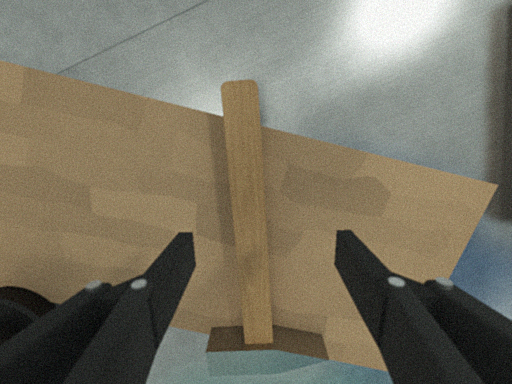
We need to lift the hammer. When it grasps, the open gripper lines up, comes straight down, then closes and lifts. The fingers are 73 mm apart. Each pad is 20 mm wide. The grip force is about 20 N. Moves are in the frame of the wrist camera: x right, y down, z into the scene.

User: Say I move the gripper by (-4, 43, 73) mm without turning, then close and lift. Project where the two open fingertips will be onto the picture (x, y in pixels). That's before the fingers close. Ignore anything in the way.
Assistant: (211, 281) and (301, 280)

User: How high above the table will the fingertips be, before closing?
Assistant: 33 mm

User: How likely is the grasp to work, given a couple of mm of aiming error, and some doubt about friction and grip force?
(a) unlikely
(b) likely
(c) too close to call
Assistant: a

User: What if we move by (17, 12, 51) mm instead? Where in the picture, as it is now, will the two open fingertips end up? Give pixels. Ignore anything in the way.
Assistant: (234, 250) and (335, 248)

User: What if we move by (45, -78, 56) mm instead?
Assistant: (273, 127) and (371, 125)
